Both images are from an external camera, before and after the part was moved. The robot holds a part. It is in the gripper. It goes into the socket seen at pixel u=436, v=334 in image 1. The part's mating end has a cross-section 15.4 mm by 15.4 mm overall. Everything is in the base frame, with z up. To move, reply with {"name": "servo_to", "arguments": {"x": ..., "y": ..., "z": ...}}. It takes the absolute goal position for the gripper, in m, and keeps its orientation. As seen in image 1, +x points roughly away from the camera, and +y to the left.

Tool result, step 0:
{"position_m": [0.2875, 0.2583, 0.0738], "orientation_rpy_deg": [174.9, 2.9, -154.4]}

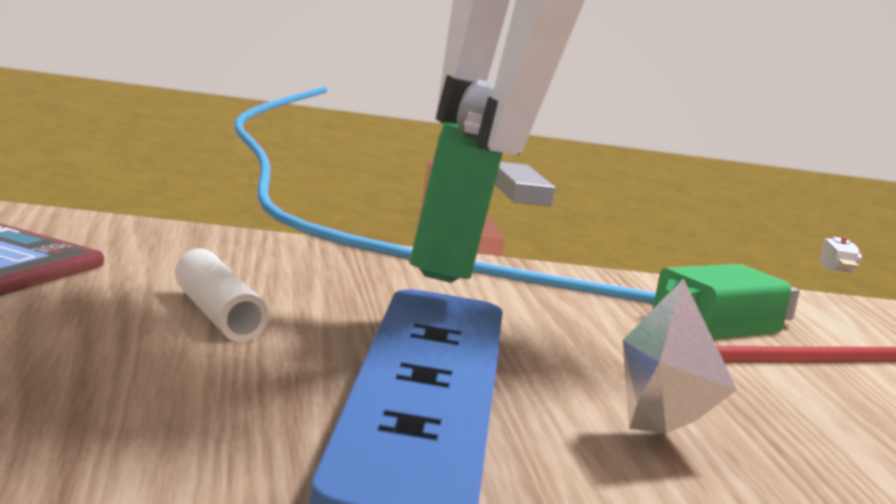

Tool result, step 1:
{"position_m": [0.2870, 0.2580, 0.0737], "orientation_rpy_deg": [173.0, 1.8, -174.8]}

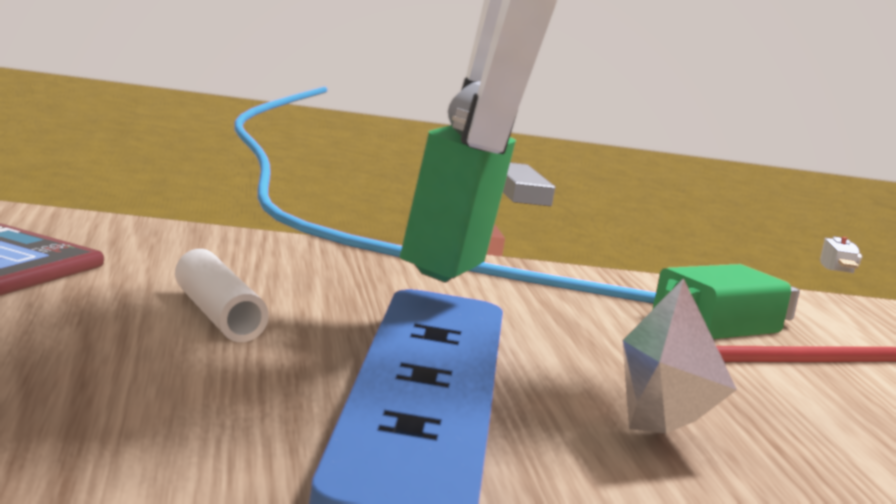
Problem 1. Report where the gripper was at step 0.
[0.2875, 0.2583, 0.0738]
